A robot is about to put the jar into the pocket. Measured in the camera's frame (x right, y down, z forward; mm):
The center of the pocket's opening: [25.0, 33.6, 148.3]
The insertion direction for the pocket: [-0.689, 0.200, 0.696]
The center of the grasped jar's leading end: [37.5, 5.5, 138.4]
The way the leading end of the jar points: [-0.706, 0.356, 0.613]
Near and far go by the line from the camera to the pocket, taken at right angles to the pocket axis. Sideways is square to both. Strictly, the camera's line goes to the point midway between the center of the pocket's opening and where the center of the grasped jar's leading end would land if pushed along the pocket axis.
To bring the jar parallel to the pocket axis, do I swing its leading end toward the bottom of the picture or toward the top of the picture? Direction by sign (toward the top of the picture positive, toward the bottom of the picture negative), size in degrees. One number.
+9

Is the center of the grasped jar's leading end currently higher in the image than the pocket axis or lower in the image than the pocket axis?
Higher

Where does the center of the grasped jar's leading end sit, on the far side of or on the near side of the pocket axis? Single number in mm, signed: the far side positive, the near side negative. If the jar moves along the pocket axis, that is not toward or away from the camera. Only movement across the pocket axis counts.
+1.3

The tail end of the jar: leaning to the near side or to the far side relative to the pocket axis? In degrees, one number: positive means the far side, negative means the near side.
+4
